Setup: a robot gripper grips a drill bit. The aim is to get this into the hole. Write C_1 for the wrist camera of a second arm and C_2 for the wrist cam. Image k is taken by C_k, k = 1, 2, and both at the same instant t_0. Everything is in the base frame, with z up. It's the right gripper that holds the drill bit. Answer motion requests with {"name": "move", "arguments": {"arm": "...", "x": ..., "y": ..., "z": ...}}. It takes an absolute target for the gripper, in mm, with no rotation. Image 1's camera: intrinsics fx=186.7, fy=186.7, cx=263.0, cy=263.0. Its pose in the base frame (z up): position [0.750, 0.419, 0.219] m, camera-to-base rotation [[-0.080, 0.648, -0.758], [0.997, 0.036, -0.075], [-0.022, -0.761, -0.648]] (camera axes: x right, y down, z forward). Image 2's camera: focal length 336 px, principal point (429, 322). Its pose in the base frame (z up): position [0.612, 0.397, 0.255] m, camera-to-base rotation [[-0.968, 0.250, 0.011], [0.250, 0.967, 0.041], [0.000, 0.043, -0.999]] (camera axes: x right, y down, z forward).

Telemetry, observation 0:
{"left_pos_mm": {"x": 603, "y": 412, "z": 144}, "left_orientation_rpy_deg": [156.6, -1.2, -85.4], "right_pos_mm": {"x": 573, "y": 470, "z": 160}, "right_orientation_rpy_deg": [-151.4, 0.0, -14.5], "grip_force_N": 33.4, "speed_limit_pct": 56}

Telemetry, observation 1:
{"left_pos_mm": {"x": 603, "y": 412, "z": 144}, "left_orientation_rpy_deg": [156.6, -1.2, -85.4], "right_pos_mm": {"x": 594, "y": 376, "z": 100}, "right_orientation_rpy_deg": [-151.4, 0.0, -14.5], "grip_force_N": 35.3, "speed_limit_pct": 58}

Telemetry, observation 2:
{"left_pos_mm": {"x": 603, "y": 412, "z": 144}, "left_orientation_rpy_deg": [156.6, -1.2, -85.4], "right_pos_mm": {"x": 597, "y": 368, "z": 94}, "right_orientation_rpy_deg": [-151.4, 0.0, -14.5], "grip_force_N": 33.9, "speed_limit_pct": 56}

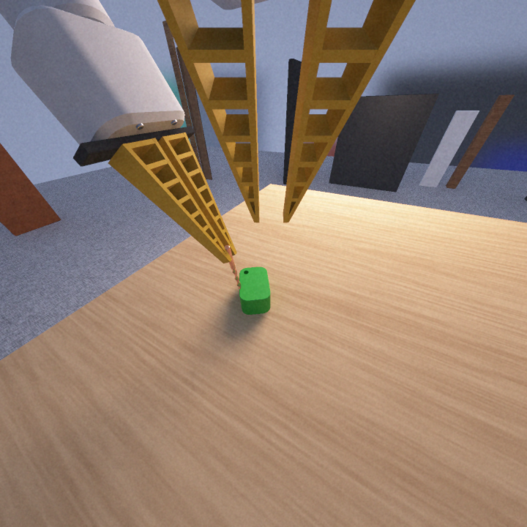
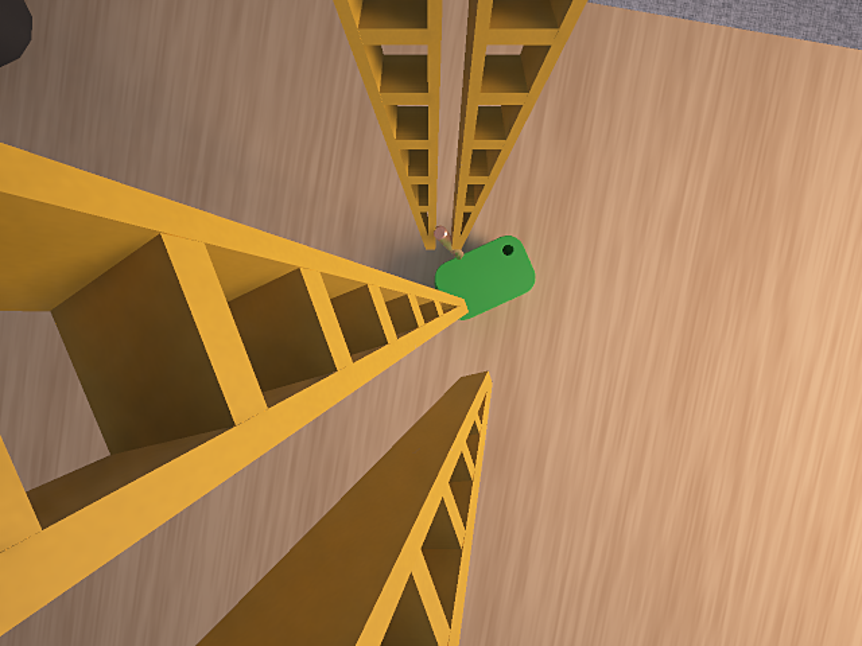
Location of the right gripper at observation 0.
{"x": 573, "y": 470, "z": 160}
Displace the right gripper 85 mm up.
{"name": "move", "arguments": {"arm": "right", "x": 597, "y": 368, "z": 179}}
